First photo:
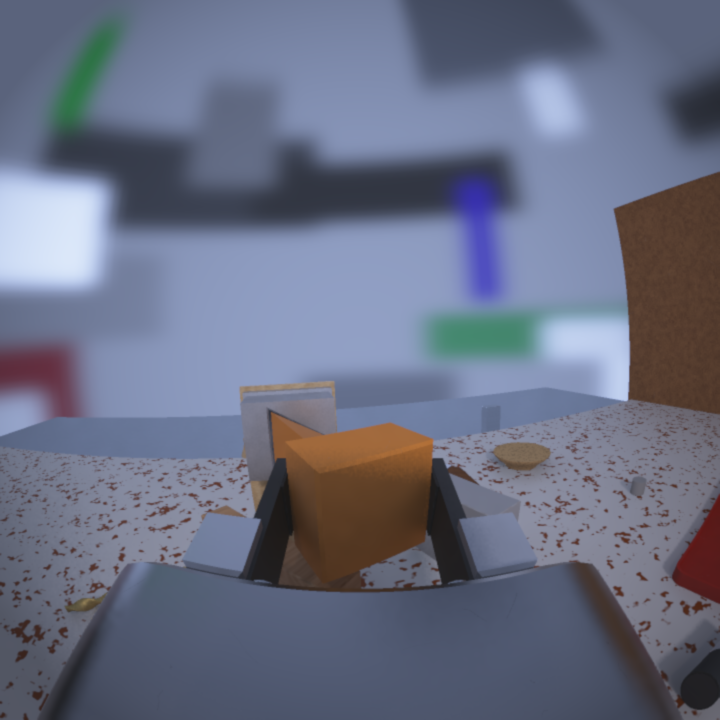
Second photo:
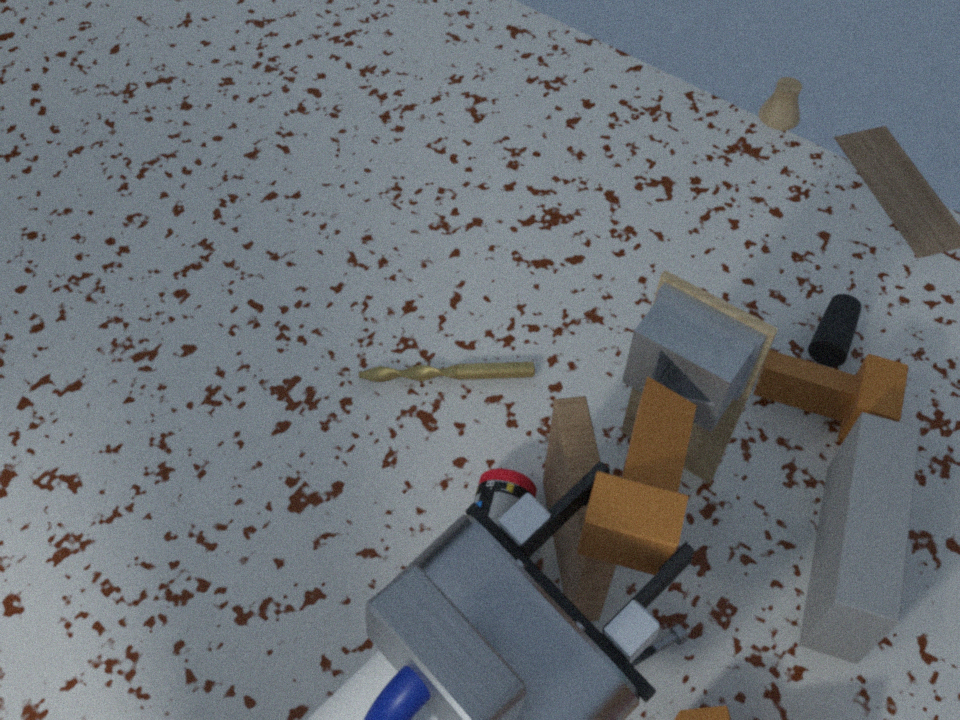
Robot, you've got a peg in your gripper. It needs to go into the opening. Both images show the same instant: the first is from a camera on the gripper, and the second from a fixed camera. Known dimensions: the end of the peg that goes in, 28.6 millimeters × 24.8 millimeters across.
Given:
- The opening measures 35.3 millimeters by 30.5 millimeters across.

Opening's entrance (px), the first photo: (290, 441)
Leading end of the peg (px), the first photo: (289, 438)
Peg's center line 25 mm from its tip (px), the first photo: (309, 456)
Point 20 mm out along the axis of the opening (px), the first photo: (290, 453)
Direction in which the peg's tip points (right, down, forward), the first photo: [-0.52, -0.08, 0.85]
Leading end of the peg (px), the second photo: (660, 396)
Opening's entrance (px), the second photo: (673, 382)
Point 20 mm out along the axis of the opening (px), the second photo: (652, 412)
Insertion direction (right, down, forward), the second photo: [0.57, -0.67, 0.47]
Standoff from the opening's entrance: 1.35 cm
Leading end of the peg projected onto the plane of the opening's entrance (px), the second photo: (675, 376)
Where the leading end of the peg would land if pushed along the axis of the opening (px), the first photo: (289, 431)

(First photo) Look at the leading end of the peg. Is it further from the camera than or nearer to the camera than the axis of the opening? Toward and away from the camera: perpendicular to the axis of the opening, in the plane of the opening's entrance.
Nearer

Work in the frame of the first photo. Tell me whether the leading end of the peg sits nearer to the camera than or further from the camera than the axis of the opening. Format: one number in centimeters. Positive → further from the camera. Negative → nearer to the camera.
-0.53

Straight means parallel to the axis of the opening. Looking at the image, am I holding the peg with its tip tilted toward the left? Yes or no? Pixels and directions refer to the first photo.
Yes

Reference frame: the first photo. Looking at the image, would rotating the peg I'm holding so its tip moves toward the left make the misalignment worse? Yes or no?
Yes

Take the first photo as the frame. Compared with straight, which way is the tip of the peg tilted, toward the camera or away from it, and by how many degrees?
Toward the camera, 2°
